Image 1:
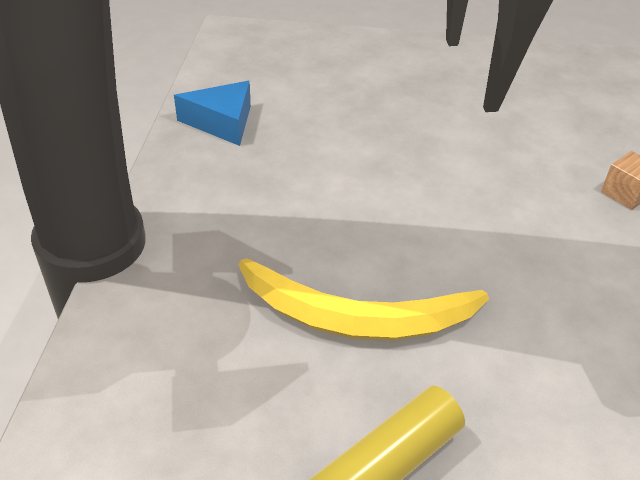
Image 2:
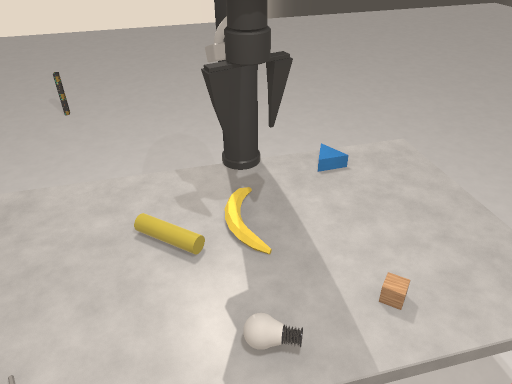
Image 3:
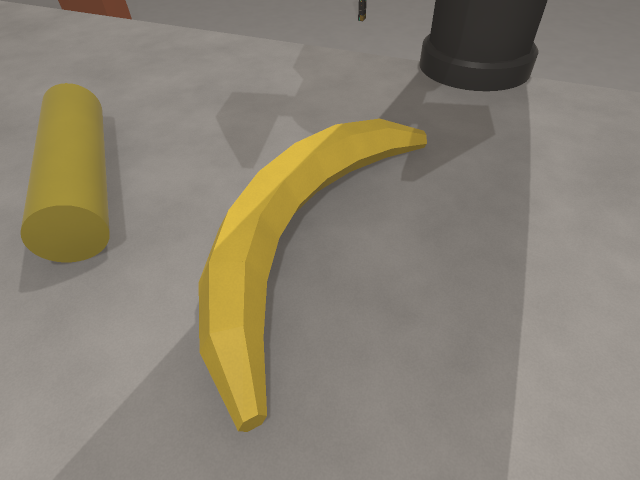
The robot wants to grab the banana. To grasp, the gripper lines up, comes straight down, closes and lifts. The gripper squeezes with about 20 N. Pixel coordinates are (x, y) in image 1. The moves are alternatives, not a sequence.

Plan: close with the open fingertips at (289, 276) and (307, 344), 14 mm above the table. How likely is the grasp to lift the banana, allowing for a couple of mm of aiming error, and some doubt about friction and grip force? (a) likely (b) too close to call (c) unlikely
c

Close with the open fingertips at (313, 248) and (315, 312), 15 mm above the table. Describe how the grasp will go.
A finger hits the banana on the way in.
